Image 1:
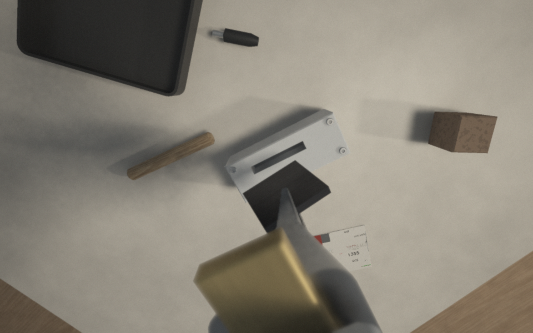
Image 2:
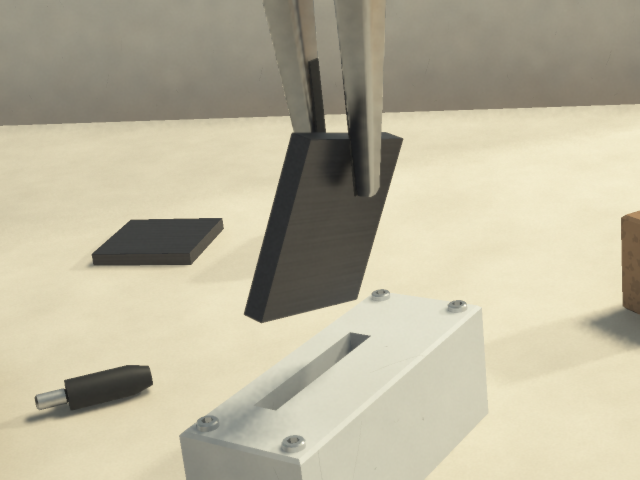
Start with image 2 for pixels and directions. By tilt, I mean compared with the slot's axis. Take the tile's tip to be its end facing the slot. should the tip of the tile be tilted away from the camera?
yes

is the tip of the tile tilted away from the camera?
no

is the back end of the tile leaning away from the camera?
yes

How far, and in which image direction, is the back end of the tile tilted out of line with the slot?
21.1° to the right

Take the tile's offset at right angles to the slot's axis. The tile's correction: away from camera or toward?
Away from the camera.

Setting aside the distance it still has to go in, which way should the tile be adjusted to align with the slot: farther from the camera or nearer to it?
Farther

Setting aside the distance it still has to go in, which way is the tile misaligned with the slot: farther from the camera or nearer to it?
Nearer

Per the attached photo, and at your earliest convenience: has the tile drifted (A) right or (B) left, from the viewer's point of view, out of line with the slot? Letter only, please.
B

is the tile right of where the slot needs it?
no

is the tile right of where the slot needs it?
no
